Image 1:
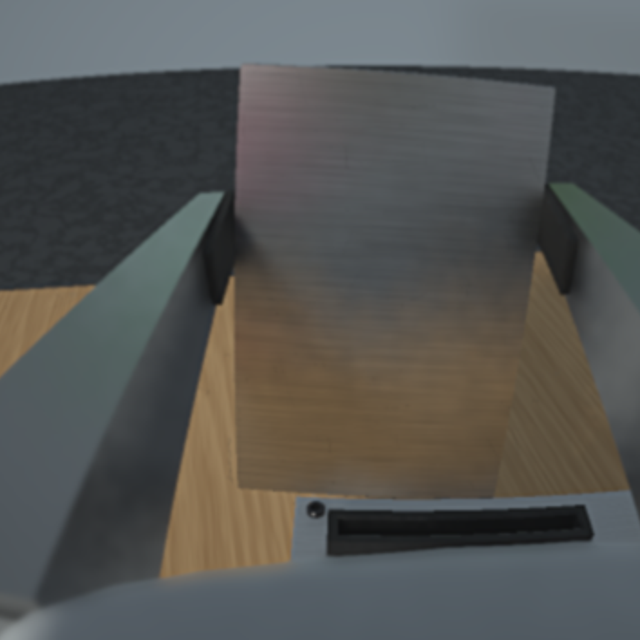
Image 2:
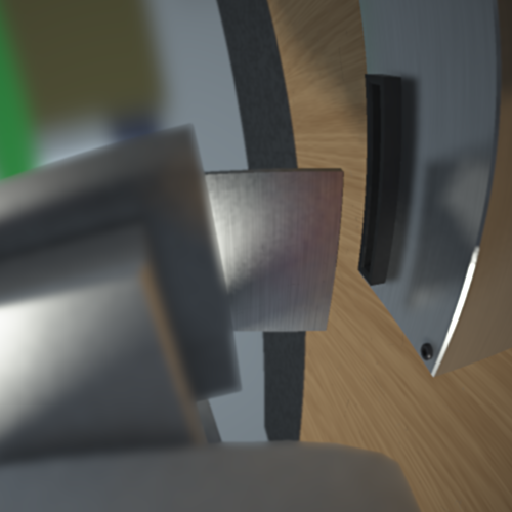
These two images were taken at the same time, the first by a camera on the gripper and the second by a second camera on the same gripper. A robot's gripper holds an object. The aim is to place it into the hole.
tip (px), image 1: x=366, y=492
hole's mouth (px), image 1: x=463, y=525
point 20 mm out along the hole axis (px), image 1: x=475, y=471
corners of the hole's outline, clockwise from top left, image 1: x=338, y=517, x=577, y=512, x=582, y=526, x=338, y=532
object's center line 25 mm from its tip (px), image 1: x=374, y=400
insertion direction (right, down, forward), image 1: [-0.06, 0.90, 0.44]
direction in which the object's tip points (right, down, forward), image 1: [-0.08, 0.97, 0.25]
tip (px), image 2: x=336, y=258
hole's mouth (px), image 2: x=373, y=185
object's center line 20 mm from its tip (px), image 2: x=276, y=258
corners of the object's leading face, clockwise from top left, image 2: x=341, y=167, x=344, y=171, x=326, y=330, x=325, y=324
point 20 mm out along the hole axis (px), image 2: x=315, y=192
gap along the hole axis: 11.4 mm
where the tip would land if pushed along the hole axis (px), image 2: x=365, y=253
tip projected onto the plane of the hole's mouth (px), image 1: x=364, y=522
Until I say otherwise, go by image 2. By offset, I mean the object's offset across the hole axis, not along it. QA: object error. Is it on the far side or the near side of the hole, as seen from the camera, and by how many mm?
Far side, 12.2 mm
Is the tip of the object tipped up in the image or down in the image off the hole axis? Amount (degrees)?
7° down
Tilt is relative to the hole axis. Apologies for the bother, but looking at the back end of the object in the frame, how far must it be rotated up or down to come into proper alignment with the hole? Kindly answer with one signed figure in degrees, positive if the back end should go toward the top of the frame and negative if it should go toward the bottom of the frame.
-7°
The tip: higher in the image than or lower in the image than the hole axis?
lower
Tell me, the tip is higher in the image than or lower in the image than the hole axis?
lower
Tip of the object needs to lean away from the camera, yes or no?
Yes
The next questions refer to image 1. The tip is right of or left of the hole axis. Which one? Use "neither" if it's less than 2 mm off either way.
left
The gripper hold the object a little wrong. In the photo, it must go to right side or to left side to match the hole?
Right side
